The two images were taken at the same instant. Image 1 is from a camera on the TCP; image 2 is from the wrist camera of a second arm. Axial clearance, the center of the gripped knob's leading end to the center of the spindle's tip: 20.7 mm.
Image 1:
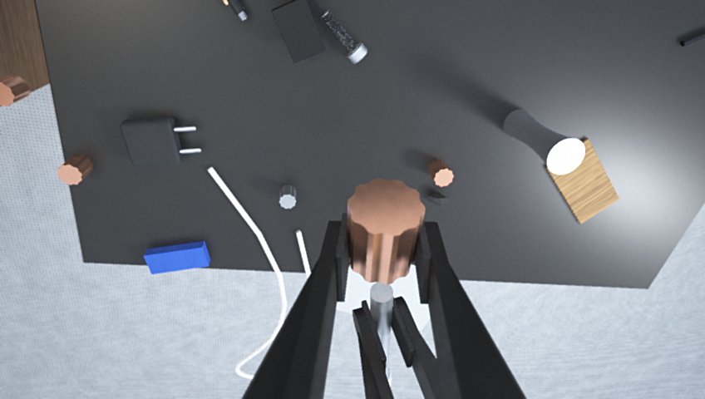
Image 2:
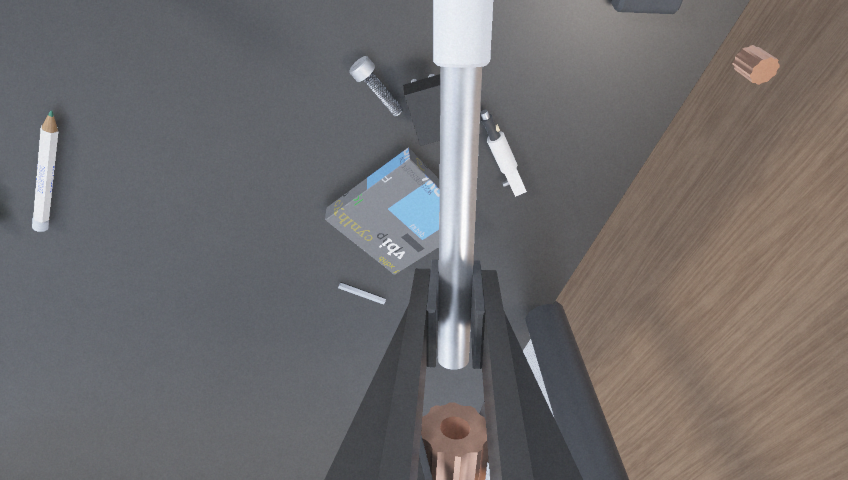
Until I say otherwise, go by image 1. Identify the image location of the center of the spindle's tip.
(381, 291)
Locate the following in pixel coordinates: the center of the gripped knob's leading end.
(380, 255)
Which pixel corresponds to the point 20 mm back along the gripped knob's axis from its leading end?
(385, 206)
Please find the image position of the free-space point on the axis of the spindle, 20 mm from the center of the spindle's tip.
(382, 252)
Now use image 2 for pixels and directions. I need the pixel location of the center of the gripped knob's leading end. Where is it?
(455, 427)
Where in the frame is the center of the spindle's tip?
(453, 359)
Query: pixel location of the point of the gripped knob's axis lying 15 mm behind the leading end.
(451, 471)
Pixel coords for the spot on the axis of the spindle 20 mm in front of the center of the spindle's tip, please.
(451, 421)
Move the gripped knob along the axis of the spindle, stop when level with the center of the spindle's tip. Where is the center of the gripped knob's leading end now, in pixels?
(457, 362)
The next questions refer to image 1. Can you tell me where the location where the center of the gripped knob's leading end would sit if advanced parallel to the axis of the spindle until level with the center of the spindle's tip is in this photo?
(380, 295)
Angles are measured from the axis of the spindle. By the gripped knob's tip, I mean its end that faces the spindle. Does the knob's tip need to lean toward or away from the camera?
It needs to lean toward the camera.
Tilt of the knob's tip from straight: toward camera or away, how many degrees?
Away, 2°
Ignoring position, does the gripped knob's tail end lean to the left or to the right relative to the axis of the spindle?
Right
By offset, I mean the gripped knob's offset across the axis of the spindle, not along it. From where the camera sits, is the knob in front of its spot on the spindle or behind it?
in front
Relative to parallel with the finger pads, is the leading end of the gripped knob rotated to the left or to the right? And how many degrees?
Left, 3 degrees
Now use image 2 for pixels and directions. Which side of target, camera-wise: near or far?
Near.
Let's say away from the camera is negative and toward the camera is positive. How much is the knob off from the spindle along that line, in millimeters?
+1 mm
